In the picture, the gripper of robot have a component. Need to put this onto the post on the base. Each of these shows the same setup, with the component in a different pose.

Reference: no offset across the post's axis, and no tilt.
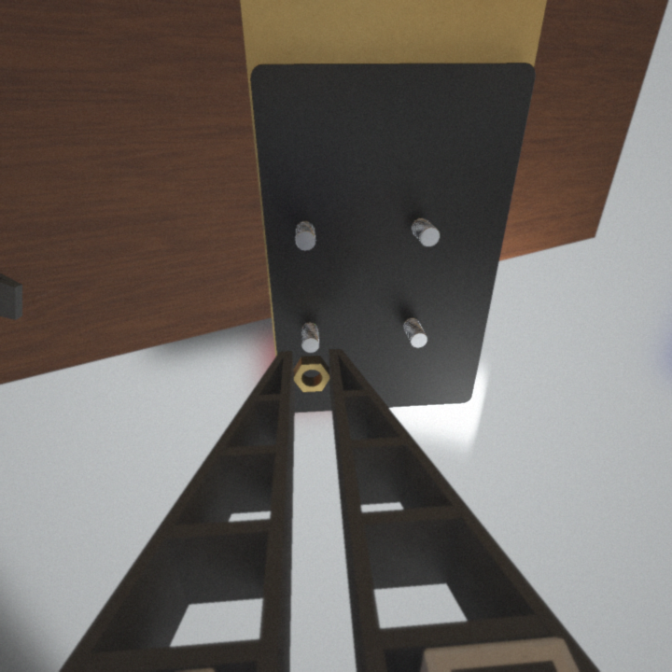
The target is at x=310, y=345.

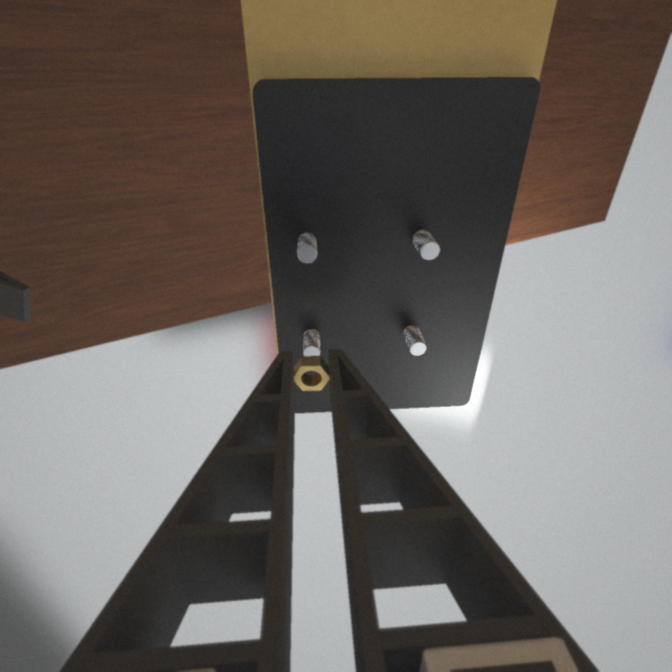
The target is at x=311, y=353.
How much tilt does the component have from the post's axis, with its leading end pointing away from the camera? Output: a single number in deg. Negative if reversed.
-4
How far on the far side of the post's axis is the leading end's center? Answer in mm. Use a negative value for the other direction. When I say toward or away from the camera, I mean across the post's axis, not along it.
-5.0
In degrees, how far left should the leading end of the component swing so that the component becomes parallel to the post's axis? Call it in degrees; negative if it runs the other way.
+1

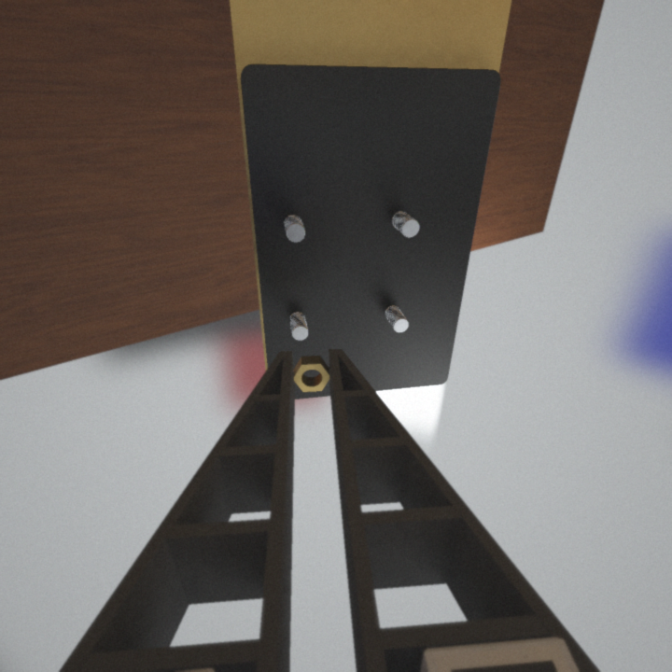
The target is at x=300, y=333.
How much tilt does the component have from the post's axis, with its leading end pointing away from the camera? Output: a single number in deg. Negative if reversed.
+2
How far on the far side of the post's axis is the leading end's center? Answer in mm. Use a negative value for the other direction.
+0.2
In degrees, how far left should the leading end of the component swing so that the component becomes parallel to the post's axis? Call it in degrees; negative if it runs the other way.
+5

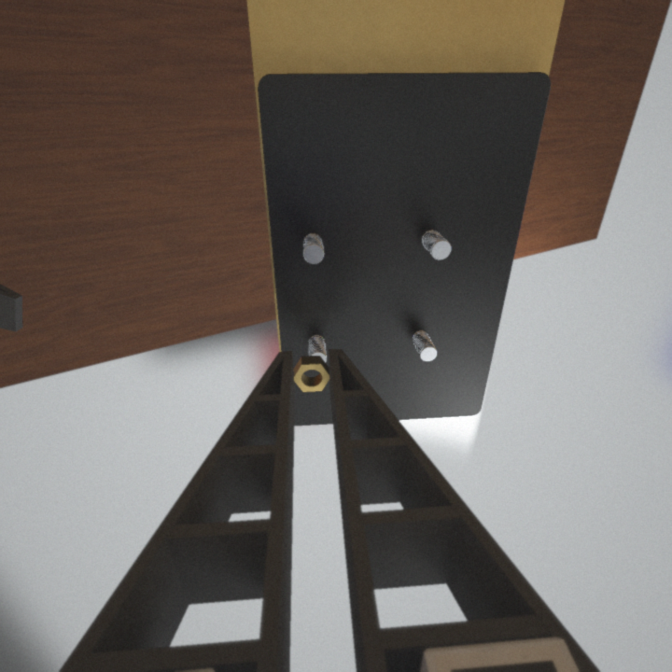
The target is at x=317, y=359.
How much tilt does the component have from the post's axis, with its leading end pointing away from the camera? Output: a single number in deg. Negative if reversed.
0
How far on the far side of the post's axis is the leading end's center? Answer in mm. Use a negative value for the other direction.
-2.5
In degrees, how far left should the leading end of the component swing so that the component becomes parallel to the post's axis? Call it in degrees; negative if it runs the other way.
0

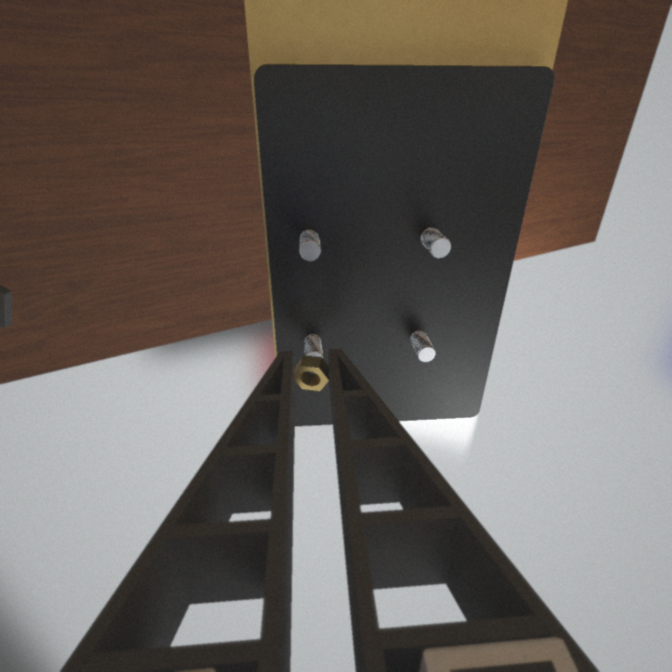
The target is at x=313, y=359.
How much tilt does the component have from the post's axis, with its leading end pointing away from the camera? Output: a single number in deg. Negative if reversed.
-10
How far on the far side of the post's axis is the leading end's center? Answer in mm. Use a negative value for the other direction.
-1.2
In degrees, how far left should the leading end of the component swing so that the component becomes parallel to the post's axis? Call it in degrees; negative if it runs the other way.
+13

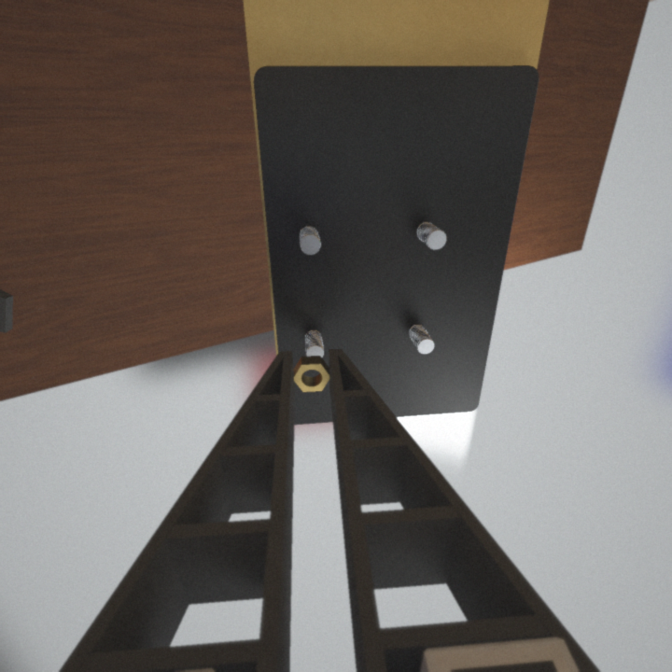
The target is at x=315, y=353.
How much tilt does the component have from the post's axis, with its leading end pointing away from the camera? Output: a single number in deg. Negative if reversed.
-2
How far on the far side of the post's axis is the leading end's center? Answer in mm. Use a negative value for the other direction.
+0.1
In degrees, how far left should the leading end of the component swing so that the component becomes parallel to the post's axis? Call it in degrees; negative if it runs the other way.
+2

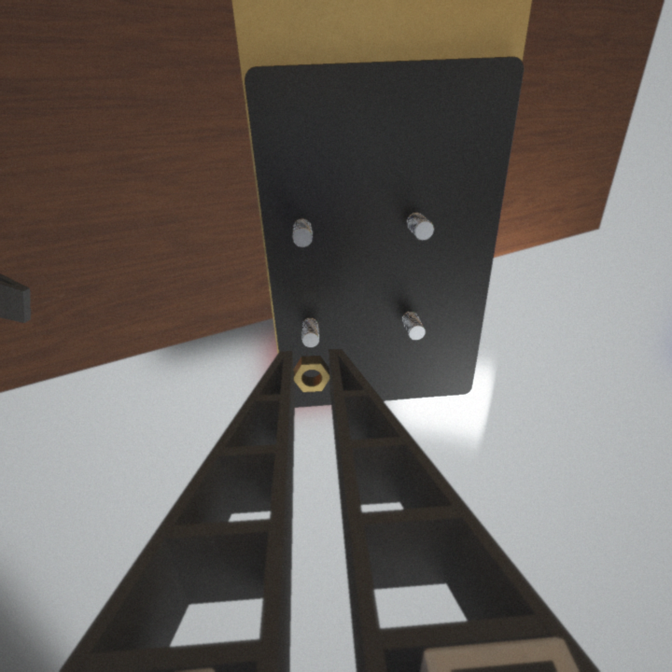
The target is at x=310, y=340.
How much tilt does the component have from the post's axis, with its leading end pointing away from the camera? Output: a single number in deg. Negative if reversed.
0
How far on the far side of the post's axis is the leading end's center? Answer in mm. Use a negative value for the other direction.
0.0
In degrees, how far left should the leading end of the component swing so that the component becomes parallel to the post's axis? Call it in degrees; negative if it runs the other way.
0

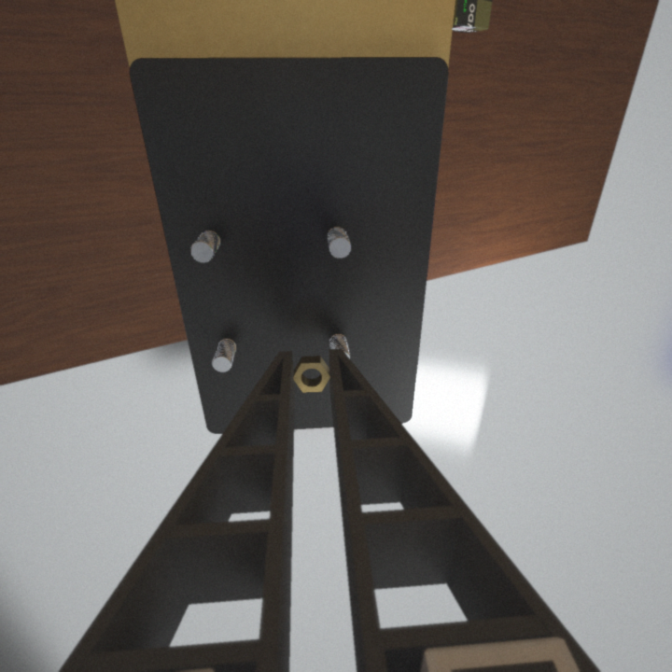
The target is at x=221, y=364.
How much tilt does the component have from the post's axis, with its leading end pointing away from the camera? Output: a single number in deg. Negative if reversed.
+5
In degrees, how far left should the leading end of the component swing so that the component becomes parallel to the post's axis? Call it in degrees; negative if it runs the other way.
+3
